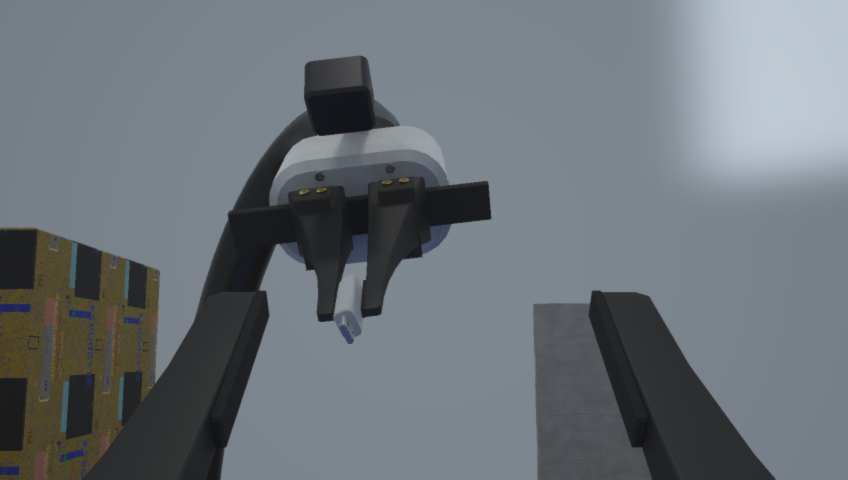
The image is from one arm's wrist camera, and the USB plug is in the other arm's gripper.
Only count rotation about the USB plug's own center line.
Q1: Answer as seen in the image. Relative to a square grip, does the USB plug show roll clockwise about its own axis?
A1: No
